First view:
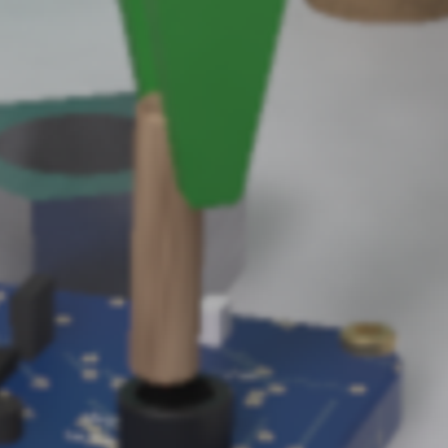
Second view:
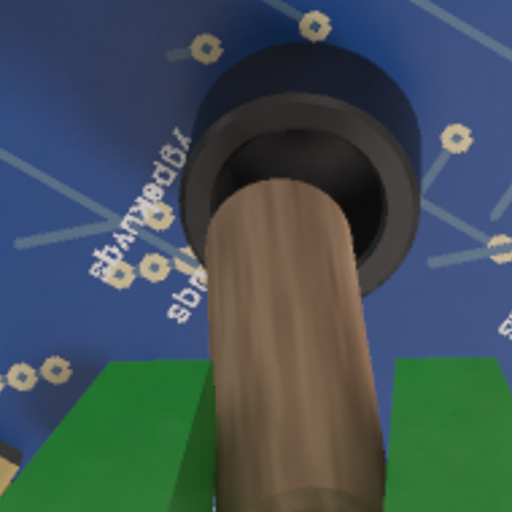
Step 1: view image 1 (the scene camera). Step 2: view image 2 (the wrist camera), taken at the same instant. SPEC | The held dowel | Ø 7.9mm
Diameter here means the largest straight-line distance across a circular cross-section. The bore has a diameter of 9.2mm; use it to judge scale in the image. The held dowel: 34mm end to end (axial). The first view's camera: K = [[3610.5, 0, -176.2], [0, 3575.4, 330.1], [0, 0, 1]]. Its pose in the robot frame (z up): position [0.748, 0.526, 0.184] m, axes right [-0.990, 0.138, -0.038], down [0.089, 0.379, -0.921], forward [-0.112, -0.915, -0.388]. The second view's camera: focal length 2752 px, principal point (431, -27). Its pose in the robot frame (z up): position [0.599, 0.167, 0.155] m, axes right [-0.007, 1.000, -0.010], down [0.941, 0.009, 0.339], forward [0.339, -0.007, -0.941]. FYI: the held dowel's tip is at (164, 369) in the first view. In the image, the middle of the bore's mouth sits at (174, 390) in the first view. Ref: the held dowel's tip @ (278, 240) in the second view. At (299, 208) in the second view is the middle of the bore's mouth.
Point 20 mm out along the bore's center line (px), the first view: (174, 228)
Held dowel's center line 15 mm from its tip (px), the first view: (167, 253)
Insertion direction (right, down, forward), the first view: [0.04, 0.92, 0.39]
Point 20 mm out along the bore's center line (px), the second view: (276, 381)
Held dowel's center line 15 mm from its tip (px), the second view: (290, 370)
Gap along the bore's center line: 2 mm
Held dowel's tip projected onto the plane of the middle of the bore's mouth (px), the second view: (280, 223)
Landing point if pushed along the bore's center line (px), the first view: (164, 387)

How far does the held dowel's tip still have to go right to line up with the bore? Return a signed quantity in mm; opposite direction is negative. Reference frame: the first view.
1

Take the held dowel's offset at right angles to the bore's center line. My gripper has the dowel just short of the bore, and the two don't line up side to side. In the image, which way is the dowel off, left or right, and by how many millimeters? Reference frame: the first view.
Left, 1 mm

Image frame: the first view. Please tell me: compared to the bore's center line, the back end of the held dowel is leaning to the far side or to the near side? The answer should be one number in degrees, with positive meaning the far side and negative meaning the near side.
-5.8

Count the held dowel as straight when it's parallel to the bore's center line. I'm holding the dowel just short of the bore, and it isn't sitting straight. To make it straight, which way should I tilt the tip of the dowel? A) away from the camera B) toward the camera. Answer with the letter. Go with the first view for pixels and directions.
B

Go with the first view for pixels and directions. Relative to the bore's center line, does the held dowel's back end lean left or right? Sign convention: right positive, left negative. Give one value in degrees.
1.5

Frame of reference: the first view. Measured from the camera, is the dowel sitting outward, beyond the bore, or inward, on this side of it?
Outward

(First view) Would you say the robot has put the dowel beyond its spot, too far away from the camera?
Yes

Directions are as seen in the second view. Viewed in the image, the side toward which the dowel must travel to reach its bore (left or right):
Right

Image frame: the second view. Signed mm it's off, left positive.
1 mm

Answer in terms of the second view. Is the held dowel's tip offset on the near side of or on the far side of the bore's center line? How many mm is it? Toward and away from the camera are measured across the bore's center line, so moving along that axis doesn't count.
1 mm to the far side

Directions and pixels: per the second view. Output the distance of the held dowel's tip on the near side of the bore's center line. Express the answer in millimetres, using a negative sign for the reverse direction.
-1

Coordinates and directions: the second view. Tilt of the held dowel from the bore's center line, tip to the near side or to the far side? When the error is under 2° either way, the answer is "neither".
neither

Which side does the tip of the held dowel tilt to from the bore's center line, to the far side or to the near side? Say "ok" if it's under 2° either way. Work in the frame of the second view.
ok
